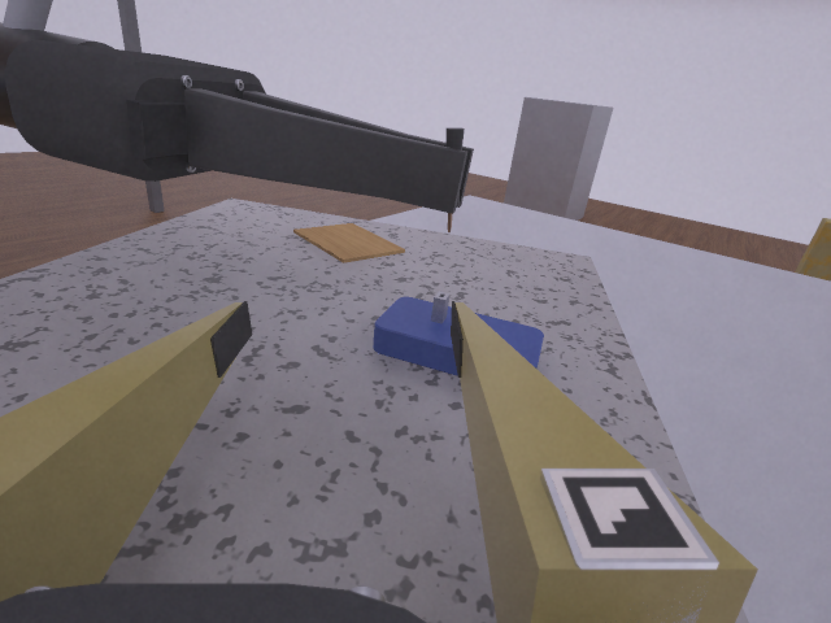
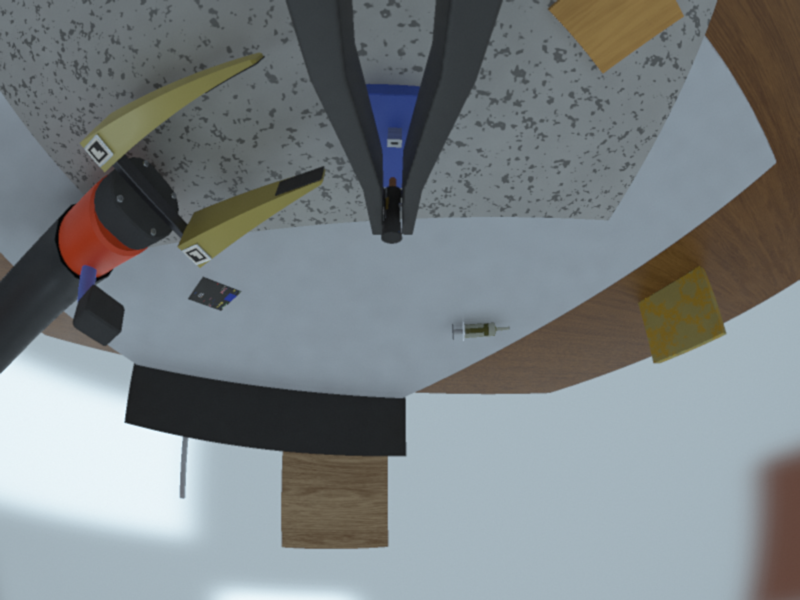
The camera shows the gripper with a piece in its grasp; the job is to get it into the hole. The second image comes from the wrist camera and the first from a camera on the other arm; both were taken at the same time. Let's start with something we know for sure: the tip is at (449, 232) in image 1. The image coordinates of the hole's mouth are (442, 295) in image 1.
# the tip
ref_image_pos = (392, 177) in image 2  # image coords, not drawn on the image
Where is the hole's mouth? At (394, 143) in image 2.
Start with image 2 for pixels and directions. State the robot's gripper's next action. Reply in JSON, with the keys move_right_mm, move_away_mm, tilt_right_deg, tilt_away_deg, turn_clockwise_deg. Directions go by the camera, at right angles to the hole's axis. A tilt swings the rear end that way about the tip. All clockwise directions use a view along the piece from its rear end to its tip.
{"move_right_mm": 0.7, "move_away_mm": 0.8, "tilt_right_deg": 0, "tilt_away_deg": 5, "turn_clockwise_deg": 3}
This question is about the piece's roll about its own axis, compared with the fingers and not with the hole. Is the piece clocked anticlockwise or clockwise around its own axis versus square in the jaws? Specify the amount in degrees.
Hard to tell from this view: somewhere between 12° clockwise and 26° anticlockwise. A closer look or another angle would help.
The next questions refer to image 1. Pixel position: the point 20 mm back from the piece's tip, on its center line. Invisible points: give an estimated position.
(452, 183)
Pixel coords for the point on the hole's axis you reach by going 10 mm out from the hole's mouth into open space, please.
(445, 275)
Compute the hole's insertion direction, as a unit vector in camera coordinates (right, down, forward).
[-0.10, 0.88, 0.45]
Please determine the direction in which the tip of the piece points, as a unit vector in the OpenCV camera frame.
[-0.02, 0.90, 0.44]
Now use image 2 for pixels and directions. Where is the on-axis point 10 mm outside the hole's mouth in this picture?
(394, 154)
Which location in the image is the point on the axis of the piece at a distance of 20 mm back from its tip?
(392, 204)
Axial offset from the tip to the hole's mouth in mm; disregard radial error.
29.6 mm
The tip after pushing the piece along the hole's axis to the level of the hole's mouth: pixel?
(393, 142)
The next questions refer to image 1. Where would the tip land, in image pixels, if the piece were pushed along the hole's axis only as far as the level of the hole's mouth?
(440, 295)
